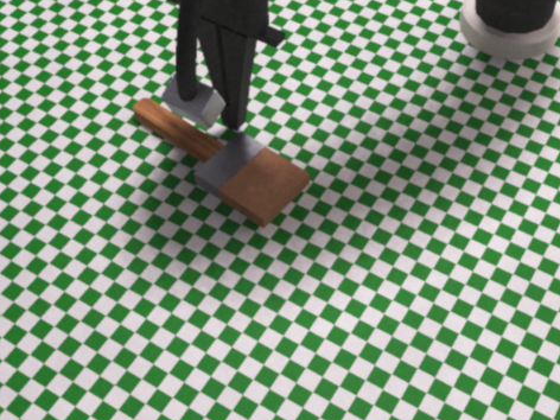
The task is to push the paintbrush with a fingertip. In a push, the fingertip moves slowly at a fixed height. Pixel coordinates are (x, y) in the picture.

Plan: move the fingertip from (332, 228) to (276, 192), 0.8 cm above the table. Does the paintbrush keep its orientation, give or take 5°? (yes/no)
yes
